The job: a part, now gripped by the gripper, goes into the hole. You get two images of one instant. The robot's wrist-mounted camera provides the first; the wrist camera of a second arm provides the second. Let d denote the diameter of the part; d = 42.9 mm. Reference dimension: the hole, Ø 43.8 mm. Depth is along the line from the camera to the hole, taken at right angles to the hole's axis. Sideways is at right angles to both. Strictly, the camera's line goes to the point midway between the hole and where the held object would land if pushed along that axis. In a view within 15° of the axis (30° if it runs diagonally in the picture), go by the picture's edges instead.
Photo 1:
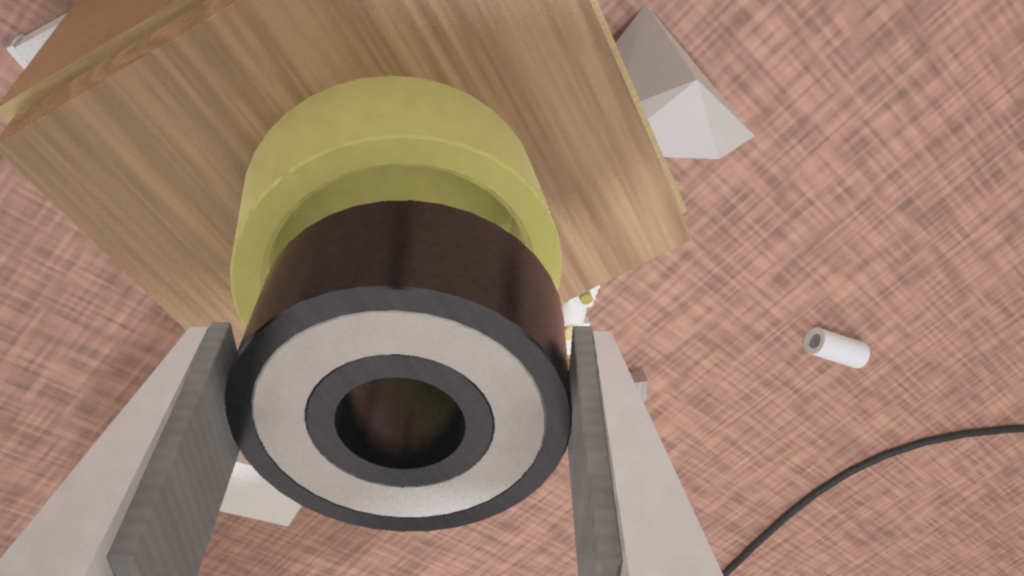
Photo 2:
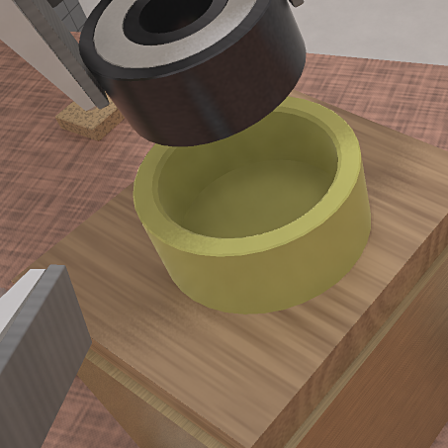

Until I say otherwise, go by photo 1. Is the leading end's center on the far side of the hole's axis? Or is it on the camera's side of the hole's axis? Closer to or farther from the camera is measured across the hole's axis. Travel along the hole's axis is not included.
camera's side
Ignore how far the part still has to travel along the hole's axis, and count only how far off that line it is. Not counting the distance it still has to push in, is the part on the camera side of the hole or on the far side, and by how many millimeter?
On the camera side, 7.7 mm.
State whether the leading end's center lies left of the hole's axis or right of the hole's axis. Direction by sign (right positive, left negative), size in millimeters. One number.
0.9
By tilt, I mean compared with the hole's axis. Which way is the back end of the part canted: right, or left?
It's canted left.
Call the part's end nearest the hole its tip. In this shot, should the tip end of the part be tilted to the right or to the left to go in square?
It should be tilted to the left.
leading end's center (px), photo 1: (413, 330)
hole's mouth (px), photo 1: (402, 285)
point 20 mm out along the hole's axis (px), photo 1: (411, 364)
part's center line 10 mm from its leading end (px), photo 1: (406, 378)
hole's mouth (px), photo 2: (247, 166)
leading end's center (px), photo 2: (215, 75)
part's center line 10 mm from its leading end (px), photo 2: (195, 40)
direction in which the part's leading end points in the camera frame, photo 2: [0.22, 0.58, 0.79]
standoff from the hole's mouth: 21.5 mm
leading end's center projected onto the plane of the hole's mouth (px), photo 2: (239, 147)
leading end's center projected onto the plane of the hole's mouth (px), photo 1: (403, 246)
